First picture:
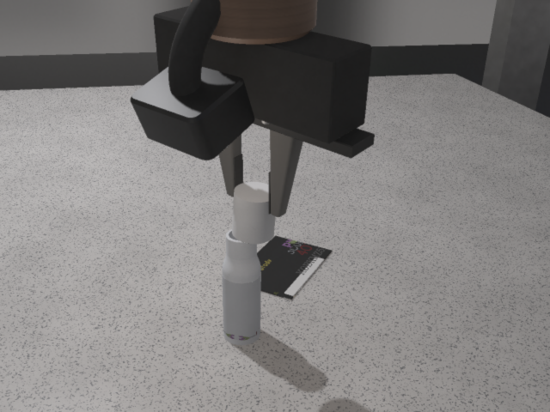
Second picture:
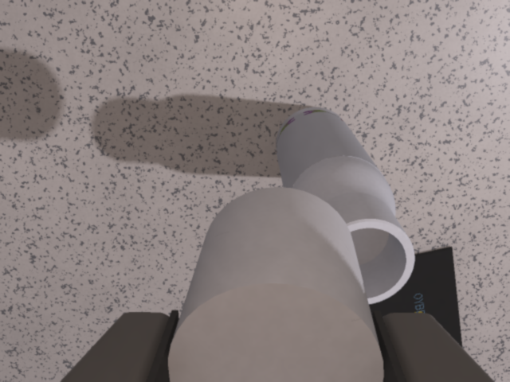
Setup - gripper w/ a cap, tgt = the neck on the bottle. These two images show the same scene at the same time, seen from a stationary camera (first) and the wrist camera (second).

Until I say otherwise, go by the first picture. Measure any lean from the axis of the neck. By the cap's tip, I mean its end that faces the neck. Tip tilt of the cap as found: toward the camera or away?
As found, the tip is tilted 4° away from the camera.
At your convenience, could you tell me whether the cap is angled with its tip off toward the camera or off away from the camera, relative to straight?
Away
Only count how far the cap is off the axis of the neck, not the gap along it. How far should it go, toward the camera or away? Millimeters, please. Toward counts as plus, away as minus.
-17.9 mm
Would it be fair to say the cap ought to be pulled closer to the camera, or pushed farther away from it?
pushed
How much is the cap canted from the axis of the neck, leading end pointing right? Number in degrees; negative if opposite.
-3
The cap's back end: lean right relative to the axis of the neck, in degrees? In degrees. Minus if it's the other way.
+3
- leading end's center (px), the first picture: (253, 232)
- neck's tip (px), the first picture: (241, 234)
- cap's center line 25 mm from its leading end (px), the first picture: (255, 194)
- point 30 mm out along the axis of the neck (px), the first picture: (241, 189)
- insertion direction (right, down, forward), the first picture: [-0.02, 0.90, 0.44]
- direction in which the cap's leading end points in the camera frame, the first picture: [-0.08, 0.87, 0.49]
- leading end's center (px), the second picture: (278, 255)
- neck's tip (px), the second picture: (365, 264)
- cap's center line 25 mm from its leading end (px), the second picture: (274, 366)
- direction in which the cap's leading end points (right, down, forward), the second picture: [0.06, -0.38, 0.92]
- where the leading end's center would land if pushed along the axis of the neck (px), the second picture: (274, 225)
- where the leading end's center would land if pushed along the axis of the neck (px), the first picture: (252, 249)
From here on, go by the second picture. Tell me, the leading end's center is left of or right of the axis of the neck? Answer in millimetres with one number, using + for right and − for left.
-13.8
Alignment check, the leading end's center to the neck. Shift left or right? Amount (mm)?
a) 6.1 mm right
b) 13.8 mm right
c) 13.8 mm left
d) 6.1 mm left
b
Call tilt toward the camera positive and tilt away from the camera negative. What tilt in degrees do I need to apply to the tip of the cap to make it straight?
+2°
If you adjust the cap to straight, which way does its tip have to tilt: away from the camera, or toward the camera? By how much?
Toward the camera, 2 degrees
